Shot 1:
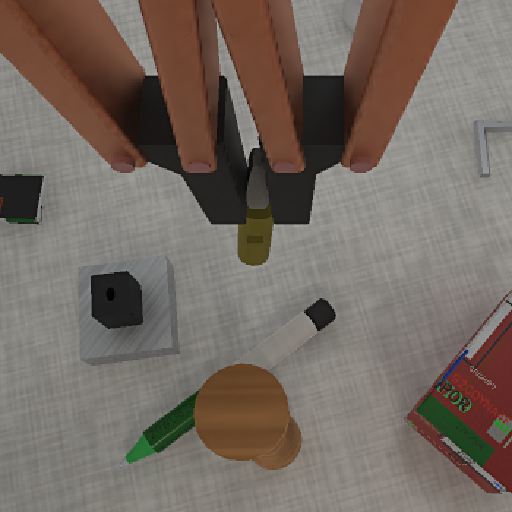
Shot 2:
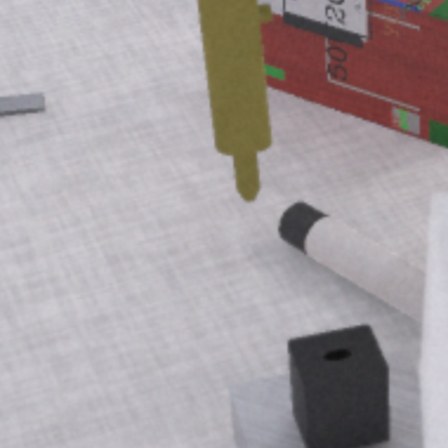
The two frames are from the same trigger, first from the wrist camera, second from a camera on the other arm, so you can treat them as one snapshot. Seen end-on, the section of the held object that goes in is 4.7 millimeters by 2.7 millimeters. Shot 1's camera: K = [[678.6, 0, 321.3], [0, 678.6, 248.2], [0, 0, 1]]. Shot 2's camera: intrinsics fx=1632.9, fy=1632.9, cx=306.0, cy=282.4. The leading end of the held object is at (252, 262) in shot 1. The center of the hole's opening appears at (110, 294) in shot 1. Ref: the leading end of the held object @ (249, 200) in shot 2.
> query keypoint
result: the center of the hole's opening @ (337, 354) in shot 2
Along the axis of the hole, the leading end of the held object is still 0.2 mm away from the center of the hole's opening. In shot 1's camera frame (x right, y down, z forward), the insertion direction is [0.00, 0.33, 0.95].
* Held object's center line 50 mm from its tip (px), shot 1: (257, 201)
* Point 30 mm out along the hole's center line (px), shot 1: (80, 267)
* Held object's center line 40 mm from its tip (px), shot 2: (227, 5)
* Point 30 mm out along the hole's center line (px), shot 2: (330, 211)
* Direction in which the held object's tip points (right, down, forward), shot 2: [0.08, 0.85, 0.53]
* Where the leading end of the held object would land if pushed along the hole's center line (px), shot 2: (250, 201)
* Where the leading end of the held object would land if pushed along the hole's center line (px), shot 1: (252, 262)
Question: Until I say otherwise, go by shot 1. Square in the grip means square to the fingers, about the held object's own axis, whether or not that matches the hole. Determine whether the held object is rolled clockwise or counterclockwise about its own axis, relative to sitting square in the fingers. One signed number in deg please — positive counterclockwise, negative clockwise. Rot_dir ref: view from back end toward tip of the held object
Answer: 0.1
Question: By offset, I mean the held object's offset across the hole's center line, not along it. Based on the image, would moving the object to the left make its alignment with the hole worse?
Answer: No
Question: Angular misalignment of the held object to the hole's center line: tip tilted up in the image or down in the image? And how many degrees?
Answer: Down, 1.2 deg
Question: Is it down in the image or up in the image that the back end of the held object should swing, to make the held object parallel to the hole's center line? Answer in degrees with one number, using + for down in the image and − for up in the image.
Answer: 1.2
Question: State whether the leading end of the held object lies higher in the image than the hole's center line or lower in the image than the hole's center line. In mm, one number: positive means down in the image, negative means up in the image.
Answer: -11.1
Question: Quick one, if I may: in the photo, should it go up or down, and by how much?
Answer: Down, 11.1 mm
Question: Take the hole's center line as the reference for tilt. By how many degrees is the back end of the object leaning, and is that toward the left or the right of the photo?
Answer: 6.8°, toward the right.
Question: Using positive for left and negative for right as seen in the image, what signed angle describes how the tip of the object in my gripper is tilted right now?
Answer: 6.8°
